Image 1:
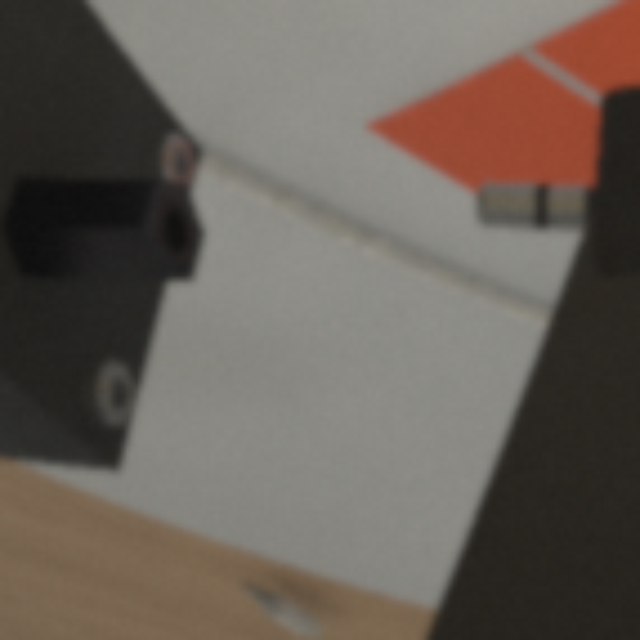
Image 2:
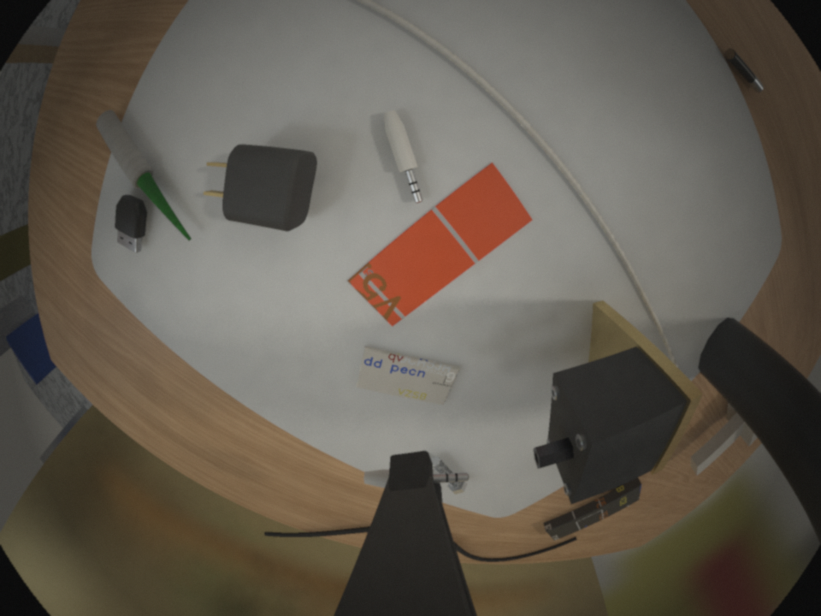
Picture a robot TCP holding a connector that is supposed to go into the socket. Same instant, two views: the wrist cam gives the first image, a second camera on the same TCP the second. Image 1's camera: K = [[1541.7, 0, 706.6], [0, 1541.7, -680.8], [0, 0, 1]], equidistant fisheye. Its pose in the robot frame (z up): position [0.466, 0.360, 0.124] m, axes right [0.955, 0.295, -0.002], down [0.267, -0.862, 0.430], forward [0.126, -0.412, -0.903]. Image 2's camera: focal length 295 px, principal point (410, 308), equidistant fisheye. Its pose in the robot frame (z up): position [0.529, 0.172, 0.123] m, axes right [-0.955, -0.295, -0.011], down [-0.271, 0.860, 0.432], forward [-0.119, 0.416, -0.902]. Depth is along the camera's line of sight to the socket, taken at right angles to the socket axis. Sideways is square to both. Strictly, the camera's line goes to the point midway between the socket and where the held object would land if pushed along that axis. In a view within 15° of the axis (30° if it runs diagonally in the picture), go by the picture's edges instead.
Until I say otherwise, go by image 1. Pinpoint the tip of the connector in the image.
(478, 204)

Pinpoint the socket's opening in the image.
(175, 231)

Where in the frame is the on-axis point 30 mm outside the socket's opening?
(534, 216)

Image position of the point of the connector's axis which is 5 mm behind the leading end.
(547, 207)

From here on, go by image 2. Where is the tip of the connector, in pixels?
(468, 476)

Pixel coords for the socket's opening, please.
(536, 458)

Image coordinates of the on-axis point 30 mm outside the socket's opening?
(458, 475)

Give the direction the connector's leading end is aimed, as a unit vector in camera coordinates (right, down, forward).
[1.00, -0.01, -0.01]

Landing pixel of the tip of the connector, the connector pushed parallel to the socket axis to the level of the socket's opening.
(536, 461)

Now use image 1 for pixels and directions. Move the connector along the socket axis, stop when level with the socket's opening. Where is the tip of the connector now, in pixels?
(162, 216)

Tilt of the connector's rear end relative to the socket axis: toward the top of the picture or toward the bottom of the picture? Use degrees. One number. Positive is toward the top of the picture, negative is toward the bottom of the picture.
-8

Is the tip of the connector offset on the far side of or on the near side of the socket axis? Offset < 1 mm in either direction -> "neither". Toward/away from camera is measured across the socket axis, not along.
Near side

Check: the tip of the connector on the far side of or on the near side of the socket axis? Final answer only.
Near side

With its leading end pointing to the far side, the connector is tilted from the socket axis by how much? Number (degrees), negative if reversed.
-11

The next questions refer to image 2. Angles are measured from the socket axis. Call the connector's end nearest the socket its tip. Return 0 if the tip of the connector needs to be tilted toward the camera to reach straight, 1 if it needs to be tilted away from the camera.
0

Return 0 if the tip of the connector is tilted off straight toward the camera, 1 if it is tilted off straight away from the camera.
1
